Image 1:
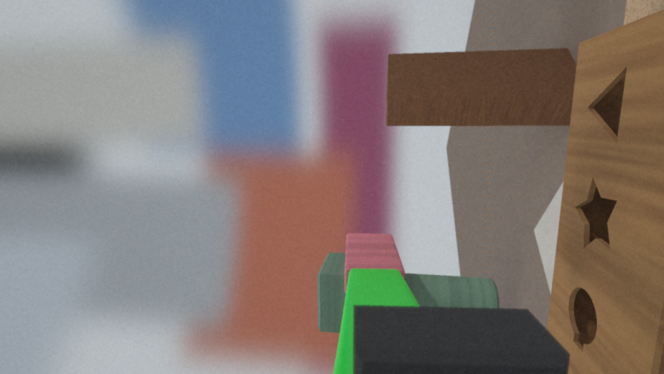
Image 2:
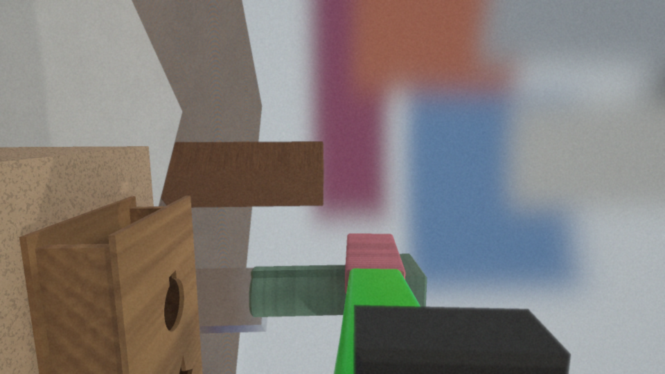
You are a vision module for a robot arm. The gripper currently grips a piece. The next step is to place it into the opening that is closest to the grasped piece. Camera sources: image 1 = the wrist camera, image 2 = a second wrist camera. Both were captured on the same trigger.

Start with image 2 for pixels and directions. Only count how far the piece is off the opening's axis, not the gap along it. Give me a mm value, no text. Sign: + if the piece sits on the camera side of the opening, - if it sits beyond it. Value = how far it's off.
-5.0
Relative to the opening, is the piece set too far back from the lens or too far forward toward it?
Too far back from the lens, 5.0 mm.
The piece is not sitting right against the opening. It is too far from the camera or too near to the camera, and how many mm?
Too far from the camera, by 5.0 mm.
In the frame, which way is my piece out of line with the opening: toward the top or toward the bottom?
top
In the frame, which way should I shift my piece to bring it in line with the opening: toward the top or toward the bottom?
bottom
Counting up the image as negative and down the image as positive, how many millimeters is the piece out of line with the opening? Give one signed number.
-2.4 mm
